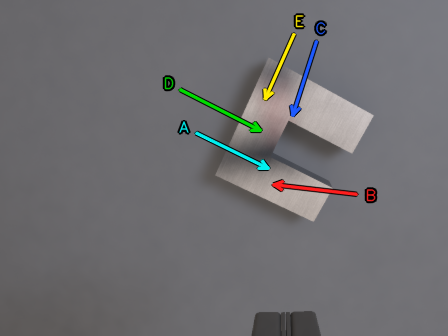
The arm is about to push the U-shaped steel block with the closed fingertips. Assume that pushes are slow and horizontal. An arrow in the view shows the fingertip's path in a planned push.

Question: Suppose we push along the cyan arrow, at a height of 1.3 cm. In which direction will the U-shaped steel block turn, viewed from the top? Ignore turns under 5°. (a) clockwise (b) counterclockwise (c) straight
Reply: b
